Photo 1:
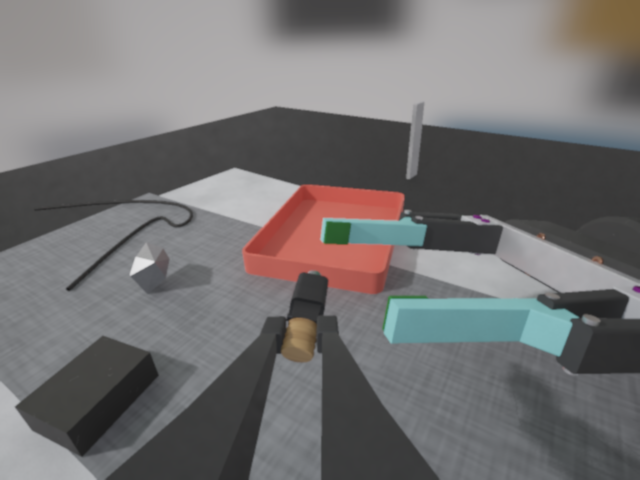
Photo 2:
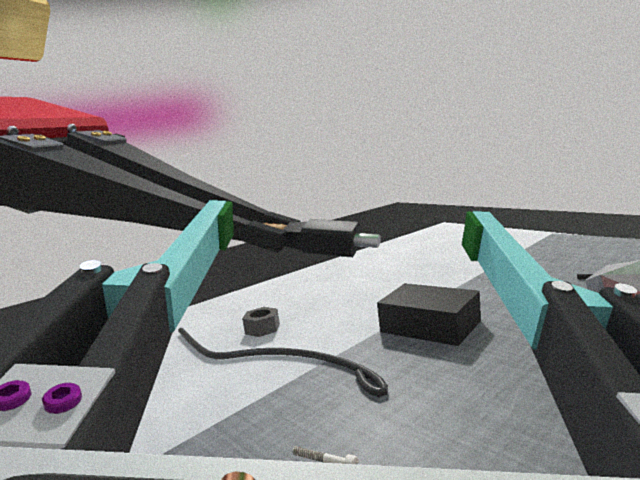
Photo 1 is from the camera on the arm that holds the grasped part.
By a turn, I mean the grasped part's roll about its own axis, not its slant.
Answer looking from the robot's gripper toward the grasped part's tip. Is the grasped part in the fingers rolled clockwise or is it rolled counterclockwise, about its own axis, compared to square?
clockwise
